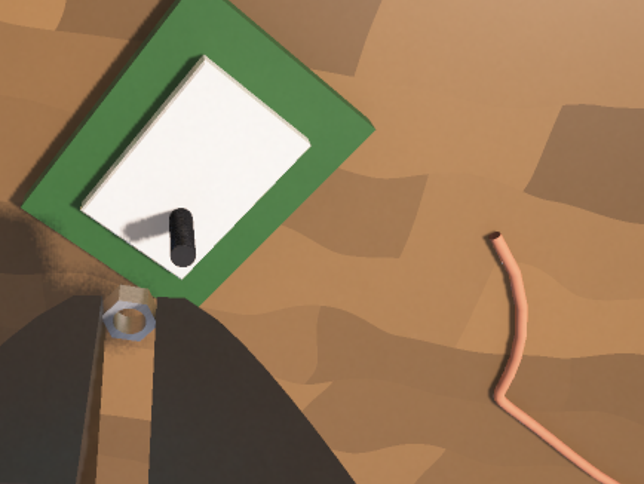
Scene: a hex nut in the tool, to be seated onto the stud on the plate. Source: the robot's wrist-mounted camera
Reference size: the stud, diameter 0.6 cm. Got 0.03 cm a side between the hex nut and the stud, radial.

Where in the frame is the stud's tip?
[183, 256]

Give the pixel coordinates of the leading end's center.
[130, 304]

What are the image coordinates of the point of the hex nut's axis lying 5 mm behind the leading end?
[129, 321]

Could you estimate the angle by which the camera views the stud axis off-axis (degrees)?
30°

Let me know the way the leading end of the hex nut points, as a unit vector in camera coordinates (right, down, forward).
[0.06, -0.62, 0.79]

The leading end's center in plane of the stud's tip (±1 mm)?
no

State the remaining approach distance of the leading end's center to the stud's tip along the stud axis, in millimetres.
22.3 mm

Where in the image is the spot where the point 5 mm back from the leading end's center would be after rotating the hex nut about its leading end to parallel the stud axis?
[130, 318]

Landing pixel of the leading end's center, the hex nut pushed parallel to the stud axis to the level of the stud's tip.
[134, 248]

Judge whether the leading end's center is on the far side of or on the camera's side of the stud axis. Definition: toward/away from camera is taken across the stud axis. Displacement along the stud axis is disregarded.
camera's side

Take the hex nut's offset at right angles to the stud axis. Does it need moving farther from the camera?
Yes.

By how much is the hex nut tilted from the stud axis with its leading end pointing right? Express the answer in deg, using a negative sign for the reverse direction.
1

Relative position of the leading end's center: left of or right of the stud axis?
left

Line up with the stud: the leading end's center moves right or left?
right
